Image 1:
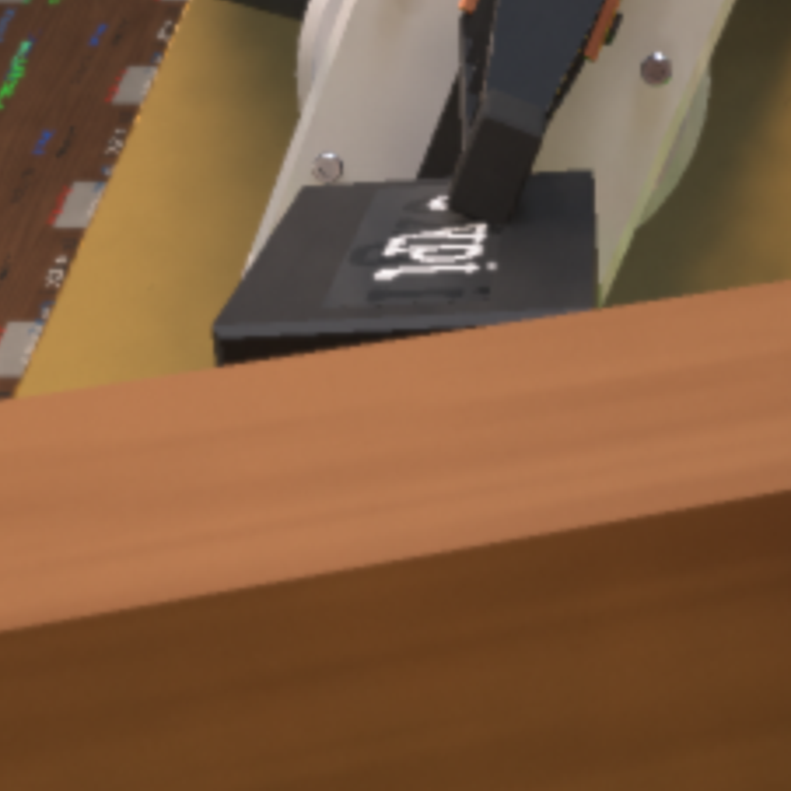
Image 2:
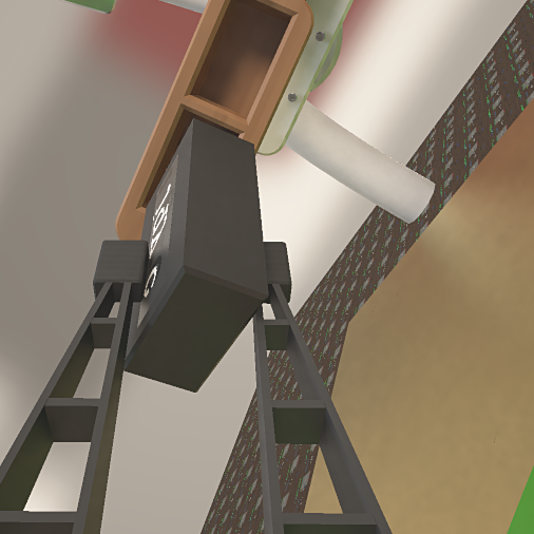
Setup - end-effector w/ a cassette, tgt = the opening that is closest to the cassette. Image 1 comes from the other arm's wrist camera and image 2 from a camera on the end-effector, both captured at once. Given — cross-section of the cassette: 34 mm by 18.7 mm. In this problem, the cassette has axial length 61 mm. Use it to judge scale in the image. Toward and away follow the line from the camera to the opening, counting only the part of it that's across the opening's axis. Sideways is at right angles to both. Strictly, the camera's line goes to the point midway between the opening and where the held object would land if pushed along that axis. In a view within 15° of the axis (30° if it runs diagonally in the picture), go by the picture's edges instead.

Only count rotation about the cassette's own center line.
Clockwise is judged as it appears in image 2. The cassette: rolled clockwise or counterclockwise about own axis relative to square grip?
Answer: Clockwise
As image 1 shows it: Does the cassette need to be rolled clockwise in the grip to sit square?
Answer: Yes
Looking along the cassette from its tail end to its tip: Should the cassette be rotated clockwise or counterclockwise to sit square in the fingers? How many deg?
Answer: Counterclockwise, 25°
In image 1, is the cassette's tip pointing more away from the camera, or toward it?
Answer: Toward
